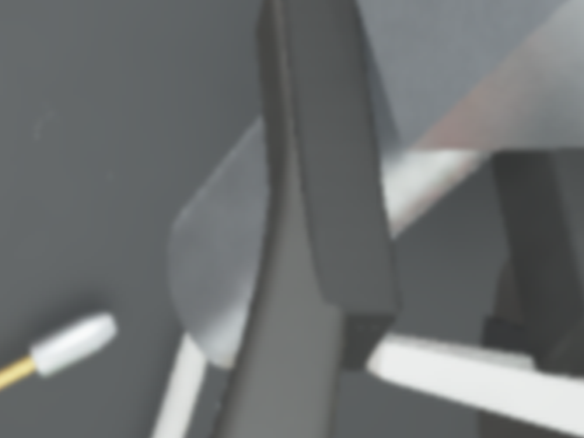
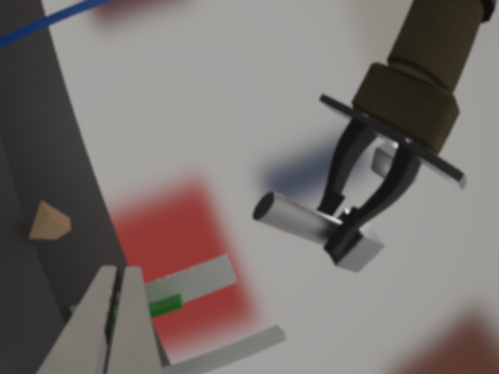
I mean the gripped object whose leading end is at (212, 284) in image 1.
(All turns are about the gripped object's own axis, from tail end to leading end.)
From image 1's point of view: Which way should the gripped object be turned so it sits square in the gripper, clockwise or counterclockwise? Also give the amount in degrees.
9 degrees clockwise
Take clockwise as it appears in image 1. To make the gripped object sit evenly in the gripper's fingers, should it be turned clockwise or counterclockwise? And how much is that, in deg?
9 degrees clockwise
